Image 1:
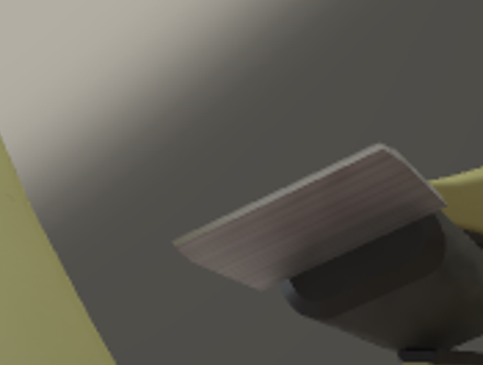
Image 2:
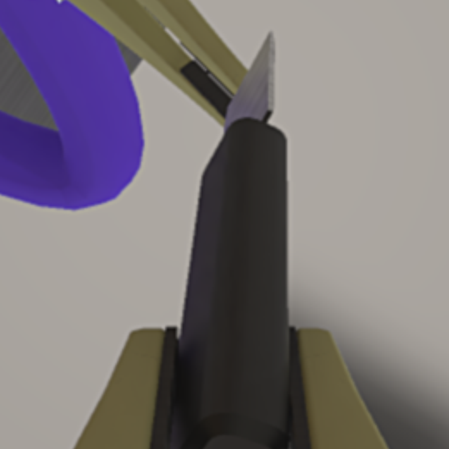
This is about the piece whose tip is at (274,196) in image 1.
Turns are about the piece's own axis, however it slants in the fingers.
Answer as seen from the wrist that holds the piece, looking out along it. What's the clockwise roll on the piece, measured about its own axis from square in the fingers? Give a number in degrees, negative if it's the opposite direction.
25
